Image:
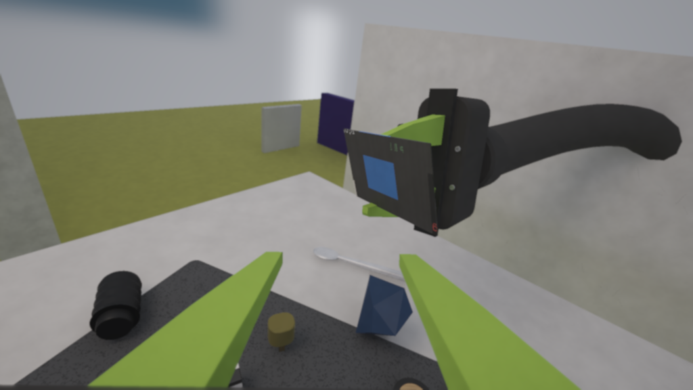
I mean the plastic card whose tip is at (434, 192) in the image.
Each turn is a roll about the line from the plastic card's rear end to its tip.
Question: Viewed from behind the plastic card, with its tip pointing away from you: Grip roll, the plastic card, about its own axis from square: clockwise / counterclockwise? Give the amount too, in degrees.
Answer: Clockwise, 15.2 degrees
